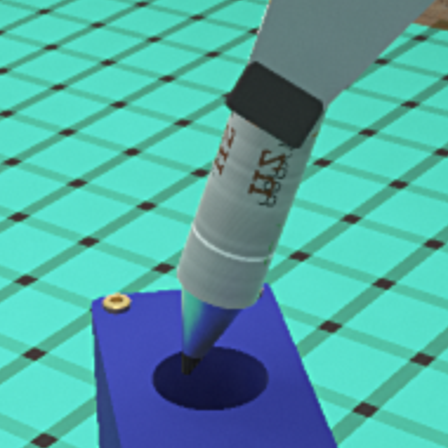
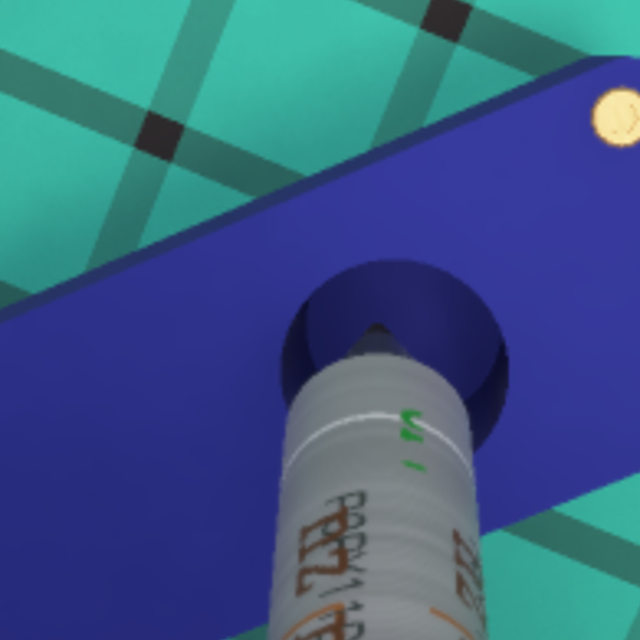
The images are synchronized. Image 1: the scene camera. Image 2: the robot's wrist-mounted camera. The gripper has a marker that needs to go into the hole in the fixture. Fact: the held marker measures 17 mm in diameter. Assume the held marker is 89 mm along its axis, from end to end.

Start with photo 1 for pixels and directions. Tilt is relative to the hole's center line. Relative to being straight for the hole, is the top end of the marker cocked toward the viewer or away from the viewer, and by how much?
Toward the viewer, 2.4°
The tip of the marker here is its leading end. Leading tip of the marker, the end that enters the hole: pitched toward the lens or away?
Away
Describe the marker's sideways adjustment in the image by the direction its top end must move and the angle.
Left, 18.1°
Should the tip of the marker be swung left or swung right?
It should be swung right.
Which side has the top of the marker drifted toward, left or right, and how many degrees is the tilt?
Right, 18.1°
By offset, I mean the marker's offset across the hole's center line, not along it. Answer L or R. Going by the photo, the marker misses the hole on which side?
L
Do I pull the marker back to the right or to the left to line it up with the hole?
right
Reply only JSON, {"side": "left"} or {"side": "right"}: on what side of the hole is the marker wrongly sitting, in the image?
{"side": "left"}
